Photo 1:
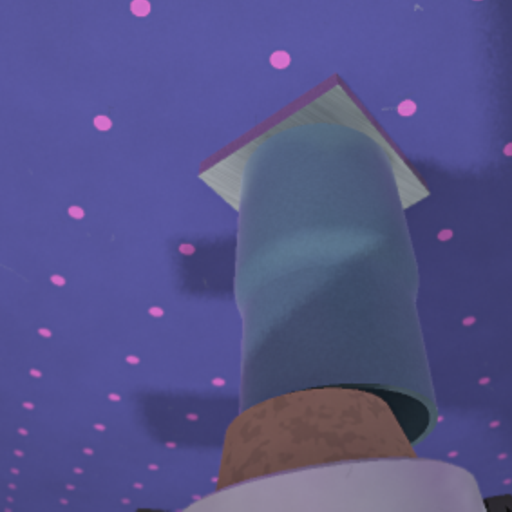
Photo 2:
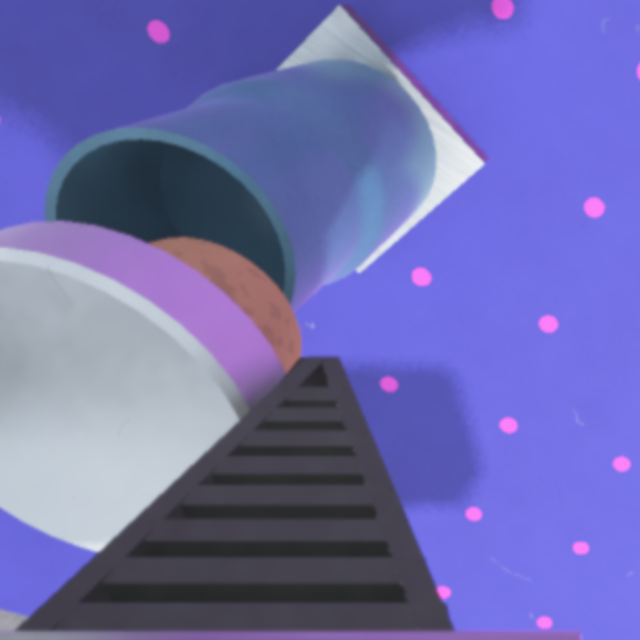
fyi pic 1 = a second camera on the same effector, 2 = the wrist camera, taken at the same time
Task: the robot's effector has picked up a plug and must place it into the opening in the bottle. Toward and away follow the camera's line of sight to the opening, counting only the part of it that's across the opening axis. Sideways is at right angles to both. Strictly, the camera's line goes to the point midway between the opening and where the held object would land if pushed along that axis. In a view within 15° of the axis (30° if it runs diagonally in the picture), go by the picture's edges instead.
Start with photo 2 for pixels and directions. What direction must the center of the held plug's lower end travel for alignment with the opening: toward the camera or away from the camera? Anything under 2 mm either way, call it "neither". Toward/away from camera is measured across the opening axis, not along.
neither
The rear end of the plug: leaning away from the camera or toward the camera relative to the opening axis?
Away
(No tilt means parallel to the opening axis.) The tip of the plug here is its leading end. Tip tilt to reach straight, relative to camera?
6.6° away from the camera.
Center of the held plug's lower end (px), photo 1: (309, 432)
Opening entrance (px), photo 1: (339, 431)
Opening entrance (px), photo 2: (172, 250)
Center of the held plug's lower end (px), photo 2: (212, 322)
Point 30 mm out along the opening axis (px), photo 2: (12, 341)
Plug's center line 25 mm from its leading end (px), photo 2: (81, 422)
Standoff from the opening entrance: 4.7 mm
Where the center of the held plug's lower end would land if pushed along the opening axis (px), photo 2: (229, 309)
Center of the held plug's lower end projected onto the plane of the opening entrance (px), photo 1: (308, 408)
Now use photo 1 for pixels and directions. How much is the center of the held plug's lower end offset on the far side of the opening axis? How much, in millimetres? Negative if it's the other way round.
-10.2
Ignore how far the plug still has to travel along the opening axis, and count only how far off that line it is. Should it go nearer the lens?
No
